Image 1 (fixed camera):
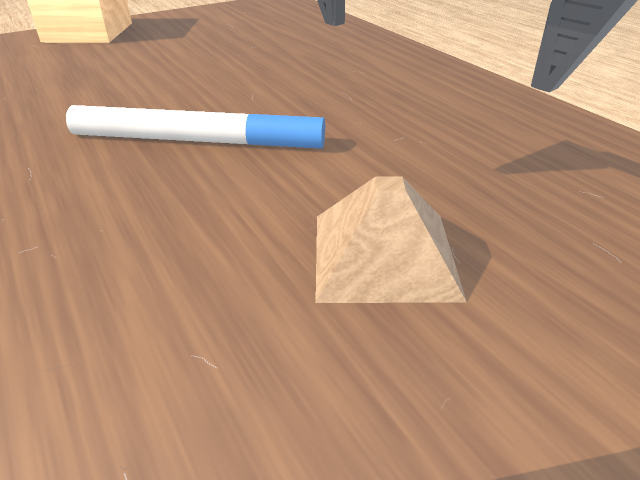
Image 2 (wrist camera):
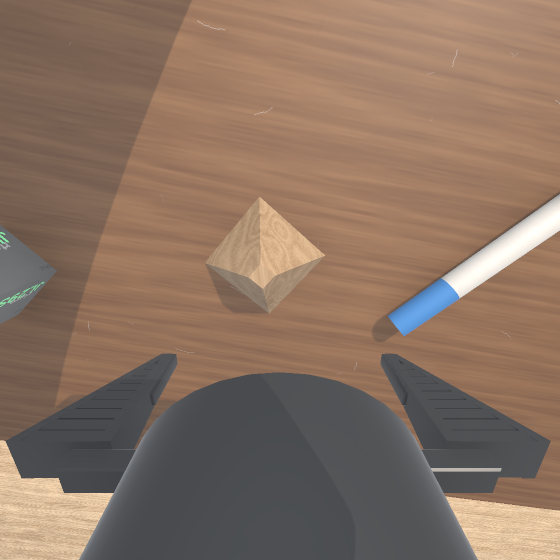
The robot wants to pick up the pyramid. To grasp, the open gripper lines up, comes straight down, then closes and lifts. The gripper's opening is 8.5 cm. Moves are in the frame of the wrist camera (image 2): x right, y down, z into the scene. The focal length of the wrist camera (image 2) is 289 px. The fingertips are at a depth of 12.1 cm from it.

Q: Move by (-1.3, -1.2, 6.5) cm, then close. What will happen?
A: A finger catches its edge, and pushes it aside.
